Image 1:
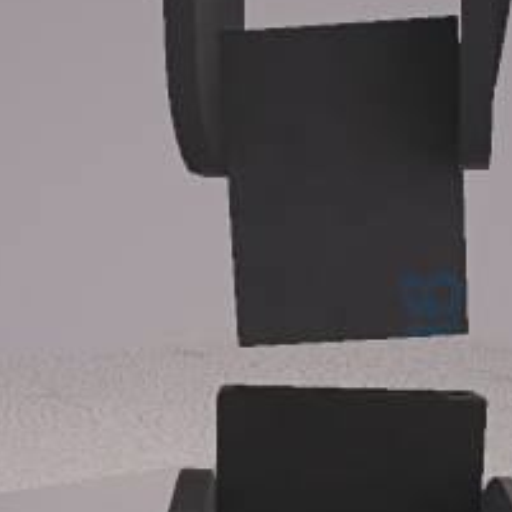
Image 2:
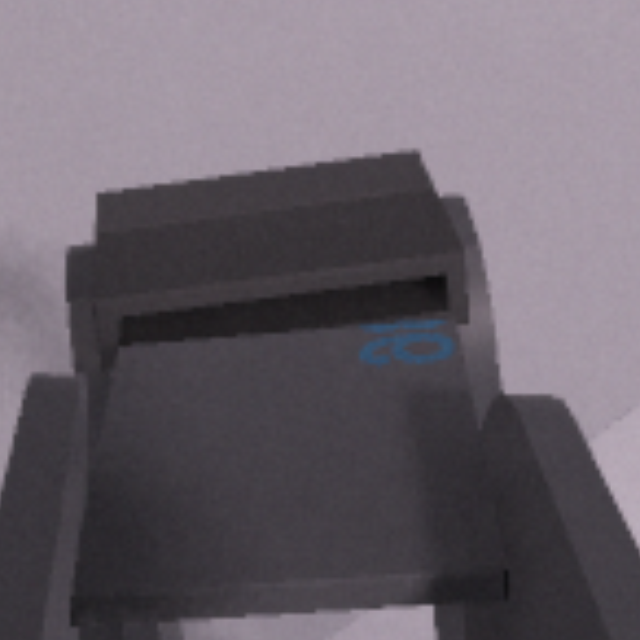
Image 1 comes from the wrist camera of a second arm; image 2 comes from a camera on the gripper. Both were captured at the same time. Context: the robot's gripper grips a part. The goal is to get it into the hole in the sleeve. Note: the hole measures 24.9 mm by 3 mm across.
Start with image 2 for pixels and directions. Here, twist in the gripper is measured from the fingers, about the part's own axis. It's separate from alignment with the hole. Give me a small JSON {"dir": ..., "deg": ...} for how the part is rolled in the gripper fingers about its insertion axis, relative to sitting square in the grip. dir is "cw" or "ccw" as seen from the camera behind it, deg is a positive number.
{"dir": "ccw", "deg": 9}
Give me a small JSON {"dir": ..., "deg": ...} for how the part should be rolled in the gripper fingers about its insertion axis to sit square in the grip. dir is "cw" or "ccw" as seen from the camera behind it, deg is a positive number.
{"dir": "cw", "deg": 9}
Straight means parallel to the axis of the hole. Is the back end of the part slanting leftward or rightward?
It slants leftward.
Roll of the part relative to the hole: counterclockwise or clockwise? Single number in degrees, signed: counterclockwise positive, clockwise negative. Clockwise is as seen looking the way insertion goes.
-1
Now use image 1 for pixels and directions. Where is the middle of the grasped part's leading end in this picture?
[352, 340]
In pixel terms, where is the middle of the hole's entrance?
[350, 390]
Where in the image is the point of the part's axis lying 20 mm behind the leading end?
[342, 146]
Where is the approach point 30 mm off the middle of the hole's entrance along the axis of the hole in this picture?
[361, 99]
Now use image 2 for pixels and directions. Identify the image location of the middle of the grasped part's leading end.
[287, 344]
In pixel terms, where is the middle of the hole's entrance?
[281, 314]
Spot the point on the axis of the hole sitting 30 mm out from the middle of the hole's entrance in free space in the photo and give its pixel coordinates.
[321, 526]
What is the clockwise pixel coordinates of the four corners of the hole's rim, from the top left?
[113, 318], [446, 274], [449, 310], [119, 353]
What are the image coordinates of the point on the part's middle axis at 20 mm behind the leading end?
[286, 487]
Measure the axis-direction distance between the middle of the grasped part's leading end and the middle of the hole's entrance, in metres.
0.0053
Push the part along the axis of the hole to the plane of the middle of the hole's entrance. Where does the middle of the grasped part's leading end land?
[281, 313]
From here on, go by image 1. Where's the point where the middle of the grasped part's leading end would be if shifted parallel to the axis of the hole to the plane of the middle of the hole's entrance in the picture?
[350, 390]
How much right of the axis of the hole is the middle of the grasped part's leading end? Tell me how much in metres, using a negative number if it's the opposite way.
0.0000
